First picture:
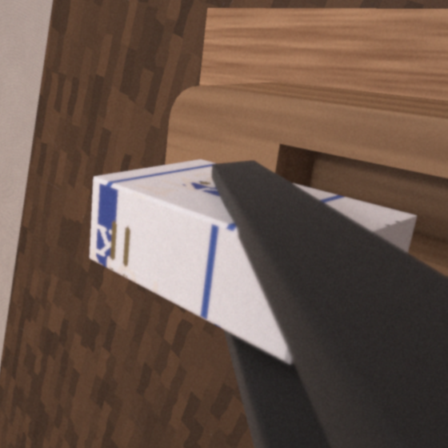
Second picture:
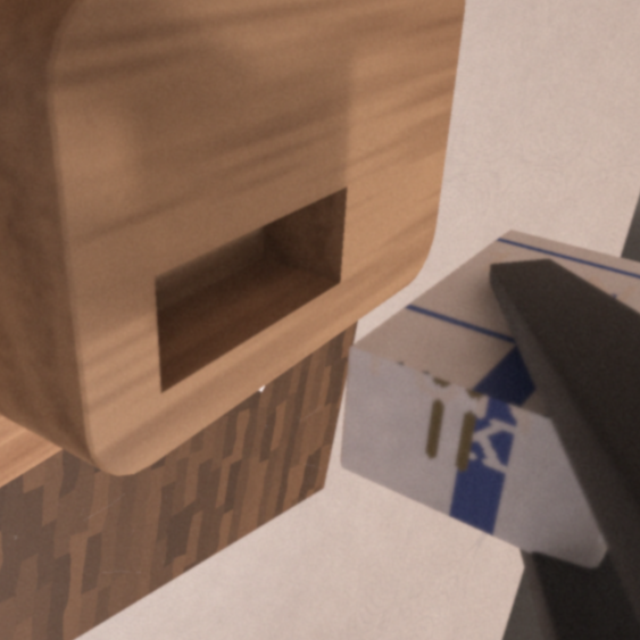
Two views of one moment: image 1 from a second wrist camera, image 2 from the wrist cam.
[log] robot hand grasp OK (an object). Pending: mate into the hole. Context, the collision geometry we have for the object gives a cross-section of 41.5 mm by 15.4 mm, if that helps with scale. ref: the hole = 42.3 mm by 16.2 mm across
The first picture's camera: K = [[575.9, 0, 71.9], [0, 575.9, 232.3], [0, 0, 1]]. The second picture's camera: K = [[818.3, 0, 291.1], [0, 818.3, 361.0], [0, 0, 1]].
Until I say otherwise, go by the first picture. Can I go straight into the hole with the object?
Yes. It's lined up and straight, so slide it straight in.
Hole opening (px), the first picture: (363, 201)
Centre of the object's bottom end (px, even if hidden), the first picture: (286, 224)
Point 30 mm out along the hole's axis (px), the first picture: (274, 227)
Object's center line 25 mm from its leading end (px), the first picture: (191, 252)
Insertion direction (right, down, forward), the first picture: [0.80, -0.18, 0.57]
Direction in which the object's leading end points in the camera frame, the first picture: [0.80, -0.18, 0.57]
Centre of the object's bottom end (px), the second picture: (431, 334)
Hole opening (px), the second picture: (263, 280)
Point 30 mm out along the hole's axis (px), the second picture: (459, 347)
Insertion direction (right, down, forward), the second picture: [-0.81, -0.32, 0.48]
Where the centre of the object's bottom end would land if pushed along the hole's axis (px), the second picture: (264, 277)
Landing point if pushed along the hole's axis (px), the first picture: (361, 202)
